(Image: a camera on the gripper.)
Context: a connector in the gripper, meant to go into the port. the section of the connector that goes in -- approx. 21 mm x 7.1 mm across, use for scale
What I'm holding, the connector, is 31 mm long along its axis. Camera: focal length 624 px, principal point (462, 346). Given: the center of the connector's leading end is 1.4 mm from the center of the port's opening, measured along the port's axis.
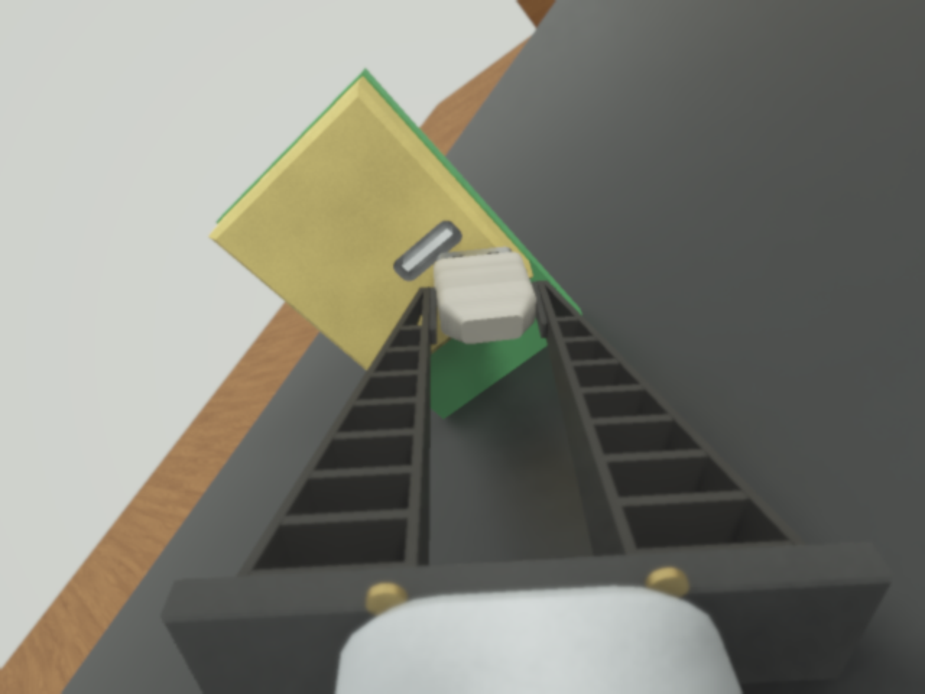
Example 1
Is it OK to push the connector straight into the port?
Not yet. Swing the connector's rear end 5° left and 8° to the near side, pivoting on its leading end. Turn it 38° counterclockwise, as seen from its rear end. Move the connector 13.0 mm left and 2.4 mm to the near side. Then push it straight in.
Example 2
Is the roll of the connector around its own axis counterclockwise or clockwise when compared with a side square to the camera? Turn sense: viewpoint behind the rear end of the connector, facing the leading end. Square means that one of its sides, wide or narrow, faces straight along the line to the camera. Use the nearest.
clockwise
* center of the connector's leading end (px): (474, 260)
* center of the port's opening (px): (427, 251)
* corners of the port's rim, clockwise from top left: (388, 265), (447, 216), (466, 236), (408, 284)
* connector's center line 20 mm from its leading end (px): (485, 303)
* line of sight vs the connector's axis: 34°
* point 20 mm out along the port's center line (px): (425, 284)
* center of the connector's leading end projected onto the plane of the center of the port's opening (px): (474, 258)
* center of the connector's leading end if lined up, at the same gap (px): (427, 253)
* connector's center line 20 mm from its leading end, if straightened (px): (478, 293)
